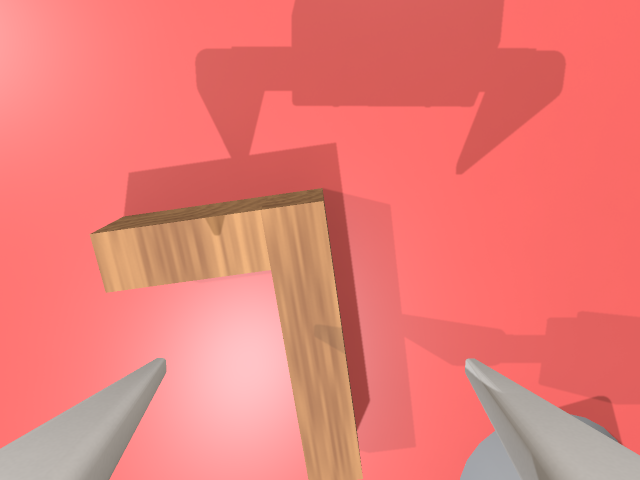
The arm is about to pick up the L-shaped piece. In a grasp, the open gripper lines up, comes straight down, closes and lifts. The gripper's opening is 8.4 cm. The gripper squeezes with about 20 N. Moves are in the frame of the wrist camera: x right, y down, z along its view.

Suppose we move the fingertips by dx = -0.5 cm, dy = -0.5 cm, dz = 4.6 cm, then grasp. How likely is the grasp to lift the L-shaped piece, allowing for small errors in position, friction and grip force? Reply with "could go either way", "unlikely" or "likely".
could go either way
